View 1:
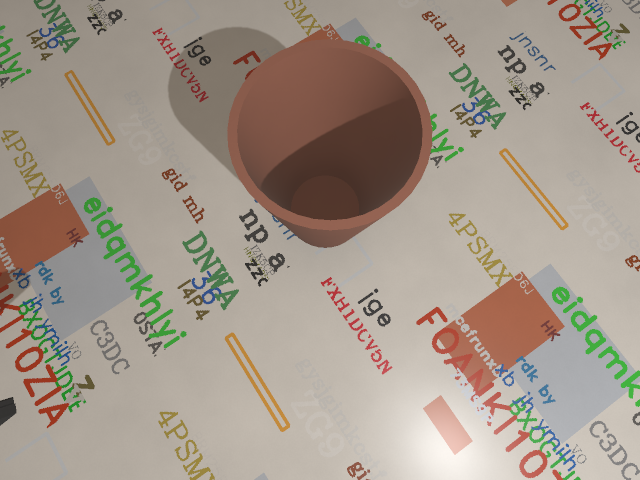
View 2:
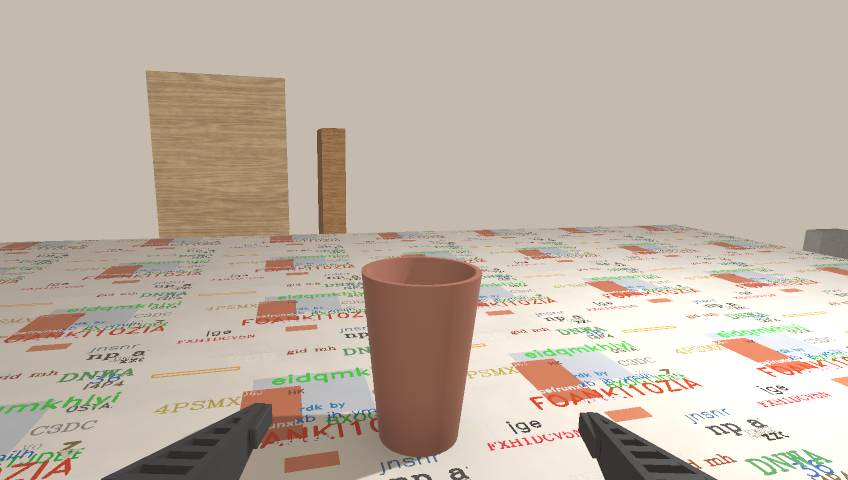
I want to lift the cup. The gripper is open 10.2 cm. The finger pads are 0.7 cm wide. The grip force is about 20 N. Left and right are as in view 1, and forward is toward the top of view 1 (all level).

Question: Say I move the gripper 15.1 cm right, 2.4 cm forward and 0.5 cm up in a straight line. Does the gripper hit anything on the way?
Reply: Yes
